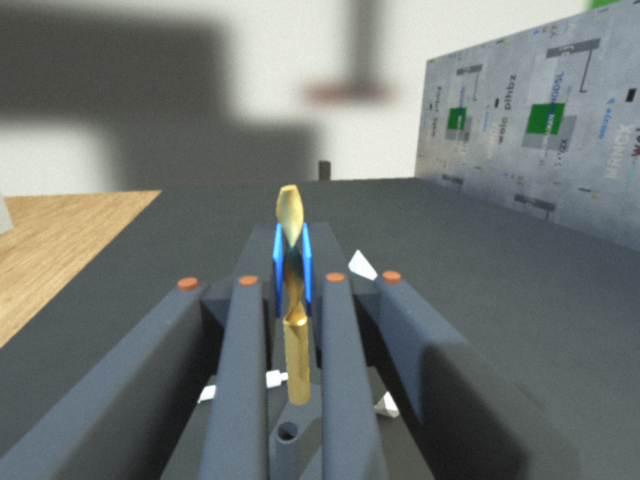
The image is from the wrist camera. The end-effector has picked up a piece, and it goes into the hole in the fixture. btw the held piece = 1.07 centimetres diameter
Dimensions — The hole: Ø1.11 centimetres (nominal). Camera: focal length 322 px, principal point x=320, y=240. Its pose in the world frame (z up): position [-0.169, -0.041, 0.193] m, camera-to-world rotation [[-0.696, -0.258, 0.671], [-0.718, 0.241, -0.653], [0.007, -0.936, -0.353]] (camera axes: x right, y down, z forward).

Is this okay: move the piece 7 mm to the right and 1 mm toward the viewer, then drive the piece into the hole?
No. That move goes the wrong way. Shift the piece 7 mm to the left and 1 mm toward the viewer. Then guide it straight in.
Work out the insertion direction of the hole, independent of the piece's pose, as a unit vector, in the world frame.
[0.00, 0.00, -1.00]
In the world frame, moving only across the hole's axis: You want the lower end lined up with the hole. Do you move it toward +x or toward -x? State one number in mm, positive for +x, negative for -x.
3
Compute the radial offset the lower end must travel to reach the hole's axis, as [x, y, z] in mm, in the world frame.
[3.4, 5.7, 0.0]
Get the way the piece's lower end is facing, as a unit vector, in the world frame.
[-0.02, -0.01, -1.00]
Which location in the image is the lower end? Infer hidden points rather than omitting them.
x=299, y=397
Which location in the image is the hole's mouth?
x=287, y=430
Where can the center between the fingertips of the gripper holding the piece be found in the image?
x=292, y=248
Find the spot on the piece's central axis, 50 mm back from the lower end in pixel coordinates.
x=294, y=313
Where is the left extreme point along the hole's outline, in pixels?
x=276, y=431
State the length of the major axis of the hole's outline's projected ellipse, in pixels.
21 px
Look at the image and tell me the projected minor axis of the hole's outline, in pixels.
19 px
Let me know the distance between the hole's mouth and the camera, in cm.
19.8 cm
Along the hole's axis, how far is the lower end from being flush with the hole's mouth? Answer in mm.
21 mm
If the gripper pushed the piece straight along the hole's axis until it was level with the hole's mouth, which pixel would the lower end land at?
x=299, y=428
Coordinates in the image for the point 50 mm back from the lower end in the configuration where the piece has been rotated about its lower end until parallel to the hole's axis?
x=297, y=314
